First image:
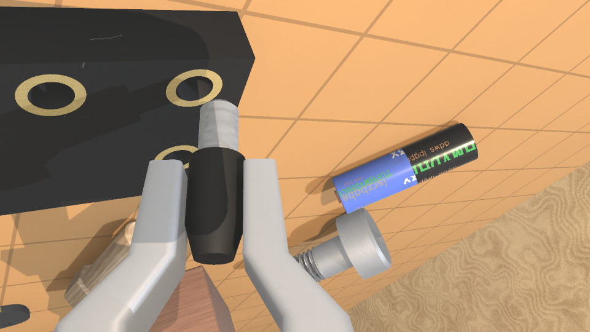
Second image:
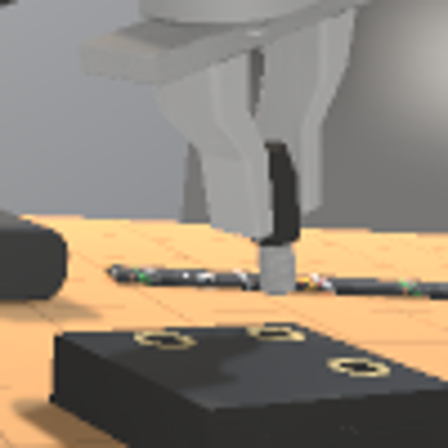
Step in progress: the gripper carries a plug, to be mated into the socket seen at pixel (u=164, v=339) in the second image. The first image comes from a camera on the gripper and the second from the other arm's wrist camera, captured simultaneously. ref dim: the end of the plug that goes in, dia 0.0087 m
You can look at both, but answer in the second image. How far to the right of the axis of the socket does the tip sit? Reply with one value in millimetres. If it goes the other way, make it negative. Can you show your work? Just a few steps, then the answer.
Tip at (278, 291), socket at (164, 339)
Gap along the axis ≈ 9.3 mm
Pushed straight in, it lands at (274, 329)
Its miss has a component of 108.3 px to the right
Scale that way ≈ 4.34 px/mm
Offset = 108.3 / 4.34 = 25.0 mm
Final answer: 25.0
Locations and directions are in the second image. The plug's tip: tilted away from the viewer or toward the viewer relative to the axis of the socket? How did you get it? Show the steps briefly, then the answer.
If it were straight, the plug would be seen about 80° from end-on
It's seen about 65° from end-on
Its back end leans 80 - 65 = 15° toward the viewer, so its tip points away from the viewer
Final answer: Away
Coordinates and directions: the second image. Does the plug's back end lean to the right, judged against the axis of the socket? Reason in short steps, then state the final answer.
Tip at (278, 291)
30 mm back along its center line: (270, 170)
If it were straight, that would be at (292, 164)
The difference has a component of 22.0 px to the left
At about 4.35 px/mm, that's 22.0 / 4.35 = 5.1 mm
Its back end leans asin(5.1 / 30) = 10° that way, so its tip points to the right
Final answer: No
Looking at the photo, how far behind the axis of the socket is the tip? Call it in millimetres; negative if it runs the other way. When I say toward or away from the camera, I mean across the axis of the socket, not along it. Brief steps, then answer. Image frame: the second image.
The second image: tip at (278, 291), socket at (164, 339)
The first image: tip at (219, 106), socket at (51, 96)
Let g be the gap along the axis, d the offset away from the second image's camera, and s the offset to the right in the second image
s ≈ 25.0 mm
In the second image it looks 14.1 mm out along the axis: 0.97 g + 0.22 d - 0.01 s = 14.1
In the first image it looks 4.8 mm out along the axis: 0.77 g - 0.51 d + 0.38 s = 4.8
Solving: g = 9.5 mm, d = 23.5 mm
Final answer: 23.5
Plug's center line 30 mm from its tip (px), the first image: (214, 231)
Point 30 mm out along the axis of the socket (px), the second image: (176, 205)
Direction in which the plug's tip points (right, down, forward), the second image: [0.03, 0.86, 0.52]
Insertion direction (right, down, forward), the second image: [-0.12, 0.95, 0.28]
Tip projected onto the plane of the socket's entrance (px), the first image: (209, 75)
